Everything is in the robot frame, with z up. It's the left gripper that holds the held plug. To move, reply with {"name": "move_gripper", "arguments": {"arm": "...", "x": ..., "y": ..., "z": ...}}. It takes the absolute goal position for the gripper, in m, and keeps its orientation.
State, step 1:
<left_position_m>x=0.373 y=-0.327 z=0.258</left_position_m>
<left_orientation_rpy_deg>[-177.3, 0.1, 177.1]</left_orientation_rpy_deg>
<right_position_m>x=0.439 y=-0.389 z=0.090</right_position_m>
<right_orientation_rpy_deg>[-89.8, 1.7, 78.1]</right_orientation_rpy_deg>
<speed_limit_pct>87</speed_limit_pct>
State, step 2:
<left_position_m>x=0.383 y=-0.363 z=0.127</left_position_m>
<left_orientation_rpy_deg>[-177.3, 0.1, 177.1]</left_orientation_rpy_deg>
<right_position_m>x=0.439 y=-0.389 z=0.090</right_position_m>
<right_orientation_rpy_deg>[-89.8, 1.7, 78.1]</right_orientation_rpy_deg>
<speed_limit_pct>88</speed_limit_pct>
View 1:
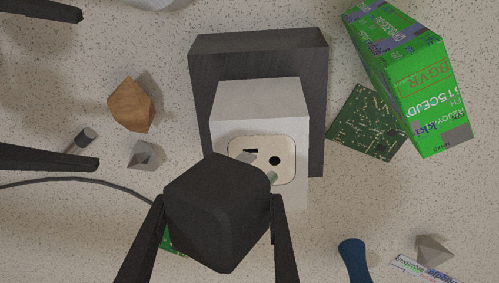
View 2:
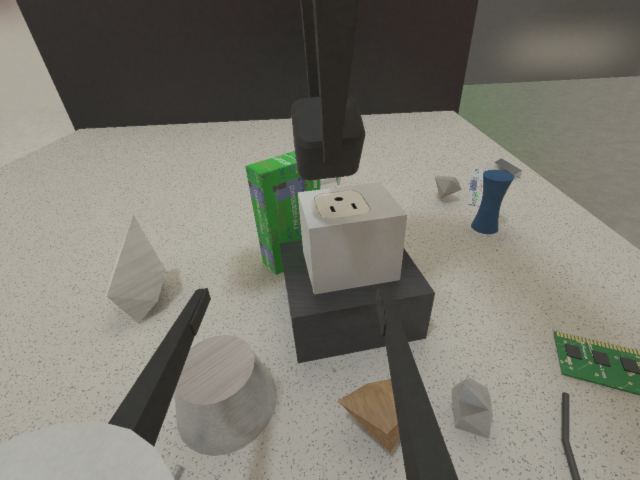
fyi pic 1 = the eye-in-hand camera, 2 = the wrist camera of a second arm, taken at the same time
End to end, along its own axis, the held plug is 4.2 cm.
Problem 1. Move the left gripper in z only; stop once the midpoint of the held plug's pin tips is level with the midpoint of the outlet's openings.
{"name": "move_gripper", "arguments": {"arm": "left", "x": 0.383, "y": -0.363, "z": 0.108}}
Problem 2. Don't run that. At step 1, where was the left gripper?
x=0.373 y=-0.327 z=0.258
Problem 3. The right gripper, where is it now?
x=0.439 y=-0.389 z=0.090
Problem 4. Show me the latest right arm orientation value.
[-89.8, 1.7, 78.1]
